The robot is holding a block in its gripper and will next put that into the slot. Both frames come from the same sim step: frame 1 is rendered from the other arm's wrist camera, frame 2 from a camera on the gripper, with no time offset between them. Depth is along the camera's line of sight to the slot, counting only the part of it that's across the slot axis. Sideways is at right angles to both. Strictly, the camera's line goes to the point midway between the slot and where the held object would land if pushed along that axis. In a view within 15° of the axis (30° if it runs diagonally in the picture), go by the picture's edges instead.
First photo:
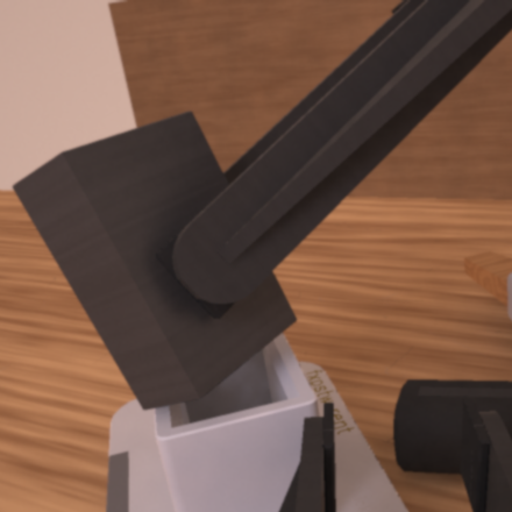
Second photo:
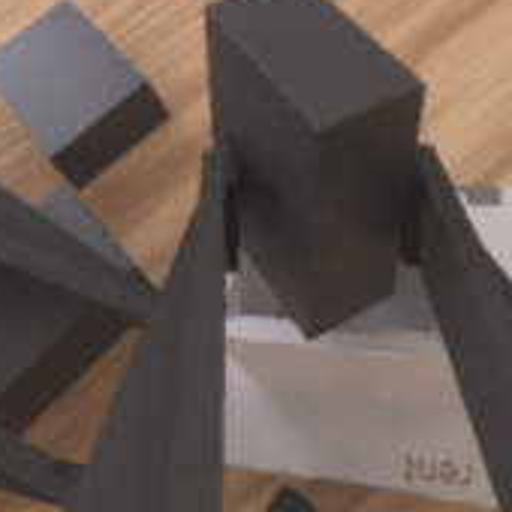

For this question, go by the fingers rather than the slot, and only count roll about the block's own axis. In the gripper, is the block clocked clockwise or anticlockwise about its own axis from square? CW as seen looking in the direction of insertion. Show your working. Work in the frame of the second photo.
Across its lower end, its midline runs from (258, 272) to (340, 231)
Square in the fingers, that would run from (251, 253) to (349, 249)
So it's rolled about 28° anticlockwise
Answer: Anticlockwise
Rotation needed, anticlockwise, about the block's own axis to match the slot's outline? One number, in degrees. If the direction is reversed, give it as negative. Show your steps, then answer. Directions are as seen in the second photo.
Across its lower end, its midline runs from (258, 272) to (340, 231)
Matched to the slot, that would run from (291, 292) to (309, 214)
So it's rolled about 47° clockwise
Answer: +47
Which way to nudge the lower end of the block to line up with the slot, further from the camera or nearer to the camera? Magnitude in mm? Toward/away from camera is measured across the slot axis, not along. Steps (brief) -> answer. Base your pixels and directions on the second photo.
The second photo: lower end at (300, 251), slot at (337, 262)
The first photo: lower end at (224, 363), slot at (224, 368)
Let g be the gap along the axis, d the offset away from the second photo's camera, and s the offset to the right in the second photo
s ≈ -4.9 mm
In the second photo it looks 4.7 mm out along the axis: 0.44 g + 0.9 d + 0.03 s = 4.7
In the first photo it looks 1.0 mm out along the axis: 0.9 g - 0.26 d + 0.35 s = 1.0
Solving: g = 4.0 mm, d = 3.4 mm
Answer: Nearer, 3.4 mm
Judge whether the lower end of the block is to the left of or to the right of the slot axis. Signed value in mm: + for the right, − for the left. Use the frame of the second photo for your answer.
-4.9
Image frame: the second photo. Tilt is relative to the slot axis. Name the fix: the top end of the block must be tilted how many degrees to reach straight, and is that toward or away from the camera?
6 degrees toward the camera
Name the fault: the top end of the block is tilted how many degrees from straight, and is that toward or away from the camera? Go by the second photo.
6 degrees away from the camera
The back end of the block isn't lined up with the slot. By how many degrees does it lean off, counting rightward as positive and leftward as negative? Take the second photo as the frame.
+19°
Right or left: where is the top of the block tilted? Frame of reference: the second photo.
right
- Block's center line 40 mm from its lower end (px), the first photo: (128, 186)
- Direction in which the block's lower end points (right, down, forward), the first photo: [0.42, 0.88, 0.24]
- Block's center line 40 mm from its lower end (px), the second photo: (306, 85)
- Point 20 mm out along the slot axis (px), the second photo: (312, 213)
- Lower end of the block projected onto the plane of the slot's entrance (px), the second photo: (305, 260)
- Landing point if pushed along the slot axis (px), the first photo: (228, 380)
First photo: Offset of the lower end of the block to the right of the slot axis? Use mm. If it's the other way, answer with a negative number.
+0.2
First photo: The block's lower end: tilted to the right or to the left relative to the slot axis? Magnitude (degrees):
Right, 16 degrees
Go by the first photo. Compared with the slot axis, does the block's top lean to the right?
No
